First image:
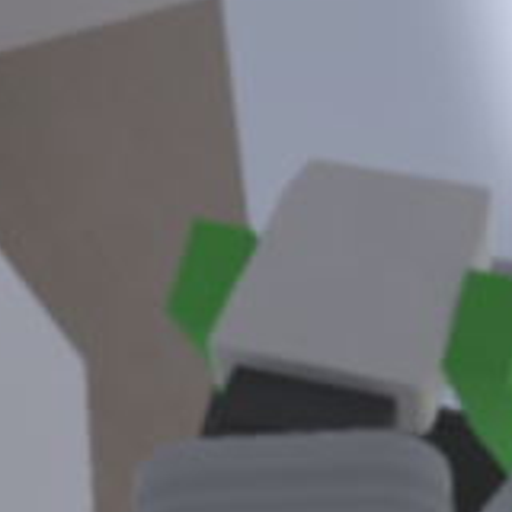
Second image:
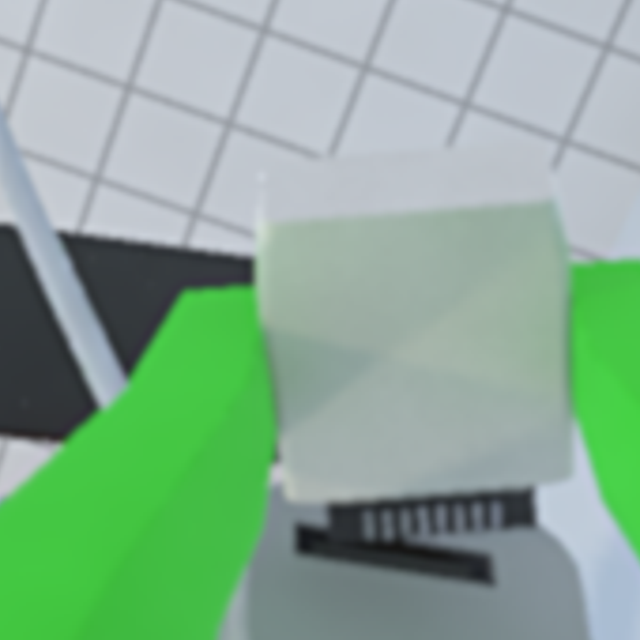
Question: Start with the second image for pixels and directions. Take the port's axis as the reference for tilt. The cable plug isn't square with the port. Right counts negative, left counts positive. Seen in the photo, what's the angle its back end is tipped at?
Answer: 18°

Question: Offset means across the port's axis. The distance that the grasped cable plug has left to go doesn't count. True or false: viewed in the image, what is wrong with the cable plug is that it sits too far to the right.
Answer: True

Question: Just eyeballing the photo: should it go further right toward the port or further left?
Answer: It should go further left.
